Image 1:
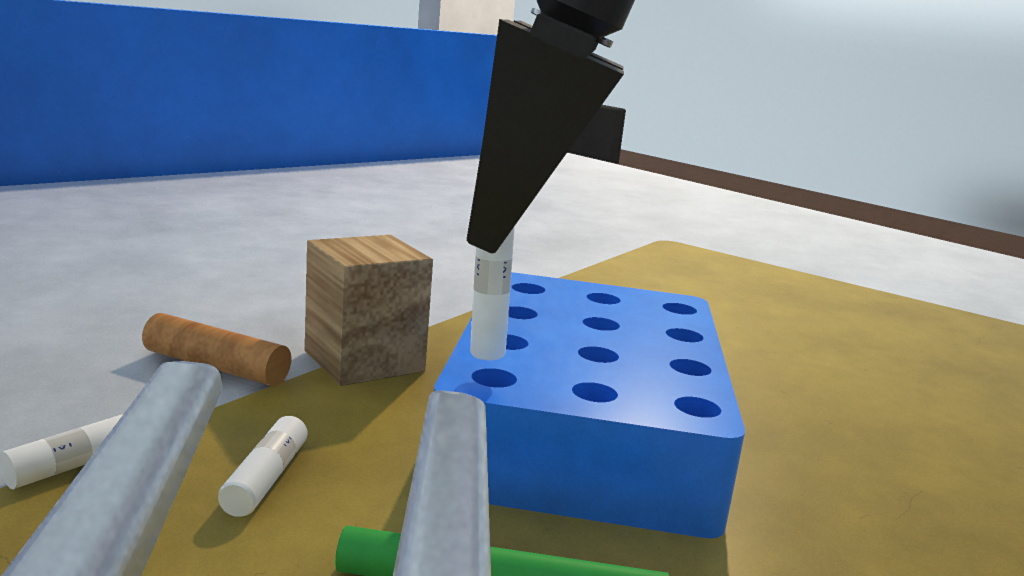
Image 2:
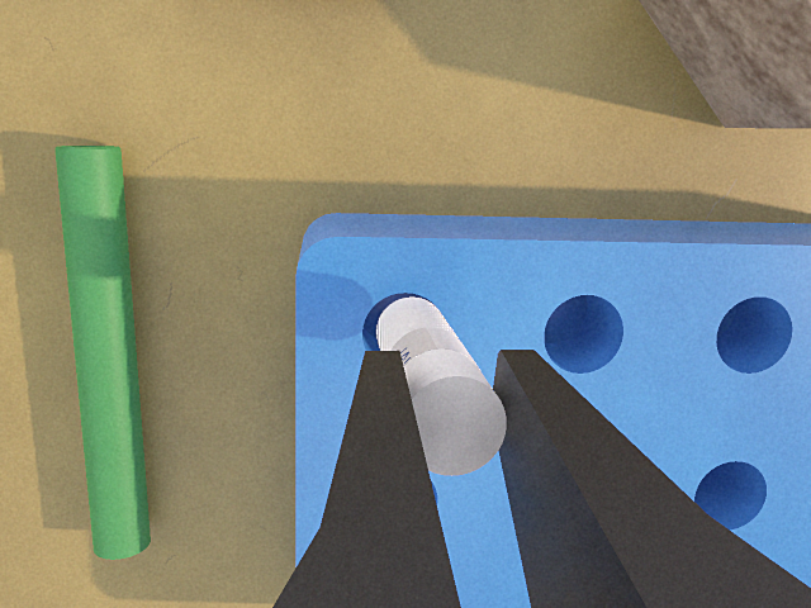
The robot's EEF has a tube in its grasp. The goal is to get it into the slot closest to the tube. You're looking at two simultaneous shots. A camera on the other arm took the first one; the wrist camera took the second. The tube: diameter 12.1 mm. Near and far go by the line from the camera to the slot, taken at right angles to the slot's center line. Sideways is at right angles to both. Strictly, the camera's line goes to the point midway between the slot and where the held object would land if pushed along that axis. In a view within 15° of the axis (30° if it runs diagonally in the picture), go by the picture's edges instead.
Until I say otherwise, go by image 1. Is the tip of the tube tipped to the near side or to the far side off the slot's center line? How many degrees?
0 degrees

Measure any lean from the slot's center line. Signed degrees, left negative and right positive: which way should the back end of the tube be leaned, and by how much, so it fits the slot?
+2°

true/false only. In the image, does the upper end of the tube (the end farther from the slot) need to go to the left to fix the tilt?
false

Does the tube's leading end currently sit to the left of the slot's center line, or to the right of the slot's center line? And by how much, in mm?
3 mm left

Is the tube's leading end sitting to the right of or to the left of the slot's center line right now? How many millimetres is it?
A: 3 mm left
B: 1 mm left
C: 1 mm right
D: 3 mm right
A

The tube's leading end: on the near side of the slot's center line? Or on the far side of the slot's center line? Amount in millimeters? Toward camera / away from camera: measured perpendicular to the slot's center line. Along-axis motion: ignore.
1 mm to the far side
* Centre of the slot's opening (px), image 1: [494, 377]
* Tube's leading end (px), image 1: [487, 354]
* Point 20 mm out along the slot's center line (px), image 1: [499, 322]
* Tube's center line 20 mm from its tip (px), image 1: [491, 298]
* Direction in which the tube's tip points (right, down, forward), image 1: [-0.07, 0.95, 0.30]
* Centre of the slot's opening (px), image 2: [404, 333]
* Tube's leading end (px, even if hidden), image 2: [410, 329]
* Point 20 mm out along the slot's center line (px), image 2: [416, 367]
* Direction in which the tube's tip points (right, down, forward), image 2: [-0.10, -0.21, 0.97]
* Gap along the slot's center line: 8 mm
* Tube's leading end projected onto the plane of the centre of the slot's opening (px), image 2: [405, 318]
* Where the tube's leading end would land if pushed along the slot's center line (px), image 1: [485, 376]
